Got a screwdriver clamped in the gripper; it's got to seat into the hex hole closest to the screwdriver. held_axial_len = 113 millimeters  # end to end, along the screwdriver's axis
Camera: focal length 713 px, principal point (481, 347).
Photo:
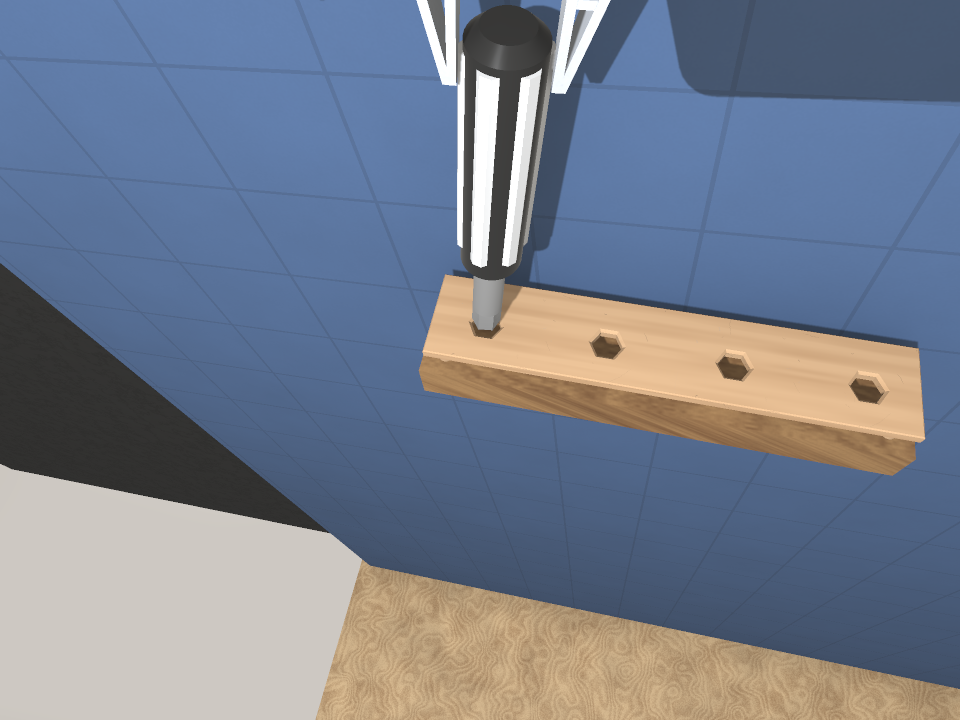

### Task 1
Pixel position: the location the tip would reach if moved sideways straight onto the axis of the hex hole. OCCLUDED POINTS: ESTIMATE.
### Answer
(486, 320)

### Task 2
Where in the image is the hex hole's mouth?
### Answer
(486, 323)

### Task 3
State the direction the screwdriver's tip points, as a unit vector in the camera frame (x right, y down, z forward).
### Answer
[-0.03, 0.46, 0.89]

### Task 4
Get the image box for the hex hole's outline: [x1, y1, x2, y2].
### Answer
[472, 311, 500, 336]

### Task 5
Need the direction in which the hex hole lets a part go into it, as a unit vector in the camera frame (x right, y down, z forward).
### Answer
[0.05, 0.47, 0.88]

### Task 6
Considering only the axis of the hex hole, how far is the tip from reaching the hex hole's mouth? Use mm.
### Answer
2.4 mm

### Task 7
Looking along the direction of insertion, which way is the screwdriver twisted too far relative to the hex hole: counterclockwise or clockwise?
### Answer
counterclockwise

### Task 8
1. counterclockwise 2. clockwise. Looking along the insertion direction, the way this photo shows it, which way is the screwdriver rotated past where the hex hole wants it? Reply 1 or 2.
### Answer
1

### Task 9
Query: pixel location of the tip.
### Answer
(486, 319)

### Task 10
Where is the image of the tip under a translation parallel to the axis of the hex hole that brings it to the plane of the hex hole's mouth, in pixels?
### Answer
(486, 323)

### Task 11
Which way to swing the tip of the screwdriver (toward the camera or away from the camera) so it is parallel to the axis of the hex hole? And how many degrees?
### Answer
toward, 1°
